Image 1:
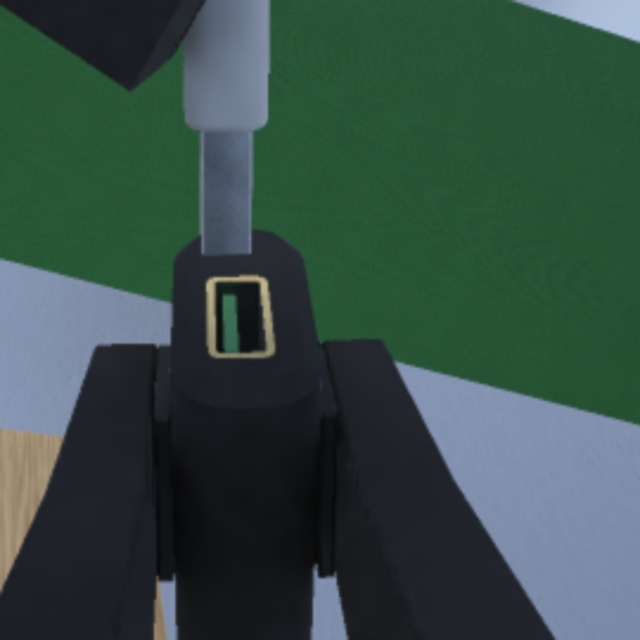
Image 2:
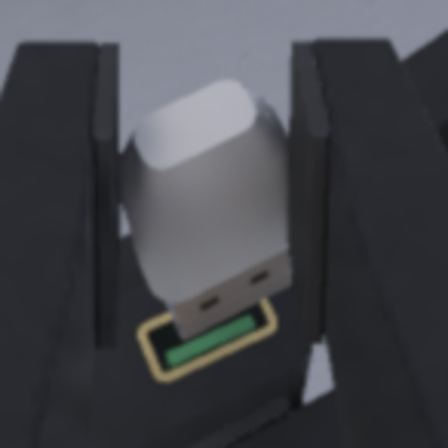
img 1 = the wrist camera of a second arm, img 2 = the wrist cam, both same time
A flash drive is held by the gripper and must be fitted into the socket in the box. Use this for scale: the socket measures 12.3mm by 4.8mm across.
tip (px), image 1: [224, 230]
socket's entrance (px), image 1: [239, 315]
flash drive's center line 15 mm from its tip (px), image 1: [224, 77]
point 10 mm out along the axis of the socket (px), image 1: [239, 227]
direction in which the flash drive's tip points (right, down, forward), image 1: [0.00, 0.97, 0.25]
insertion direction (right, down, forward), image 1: [0.00, 0.93, 0.37]
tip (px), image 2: [229, 292]
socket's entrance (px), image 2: [207, 328]
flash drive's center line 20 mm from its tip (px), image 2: [211, 205]
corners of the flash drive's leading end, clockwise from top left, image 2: [164, 300], [273, 244], [293, 284], [183, 342]
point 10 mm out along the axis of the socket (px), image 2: [210, 286]
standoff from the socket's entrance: 10.5 mm
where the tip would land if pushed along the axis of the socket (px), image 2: [225, 336]
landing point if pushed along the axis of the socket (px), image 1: [224, 323]
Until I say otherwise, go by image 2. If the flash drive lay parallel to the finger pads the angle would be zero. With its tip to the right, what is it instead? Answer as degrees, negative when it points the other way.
6.7
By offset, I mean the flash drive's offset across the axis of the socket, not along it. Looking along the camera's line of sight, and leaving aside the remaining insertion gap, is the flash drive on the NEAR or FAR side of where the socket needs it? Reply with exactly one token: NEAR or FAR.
NEAR
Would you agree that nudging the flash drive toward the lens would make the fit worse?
Yes
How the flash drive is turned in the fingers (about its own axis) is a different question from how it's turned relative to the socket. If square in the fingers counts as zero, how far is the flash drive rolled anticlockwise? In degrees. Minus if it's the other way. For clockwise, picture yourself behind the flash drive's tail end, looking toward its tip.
23.5
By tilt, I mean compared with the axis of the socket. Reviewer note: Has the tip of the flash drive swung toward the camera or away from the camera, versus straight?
The tip has swung 3.3° away from the camera.
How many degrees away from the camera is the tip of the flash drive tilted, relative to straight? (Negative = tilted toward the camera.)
3.3°
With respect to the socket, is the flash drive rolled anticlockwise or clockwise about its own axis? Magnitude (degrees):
0.2 degrees anticlockwise
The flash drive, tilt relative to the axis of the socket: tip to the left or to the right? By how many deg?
6.4 degrees right
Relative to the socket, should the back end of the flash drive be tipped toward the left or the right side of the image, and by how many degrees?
Toward the right side, 6.4 degrees
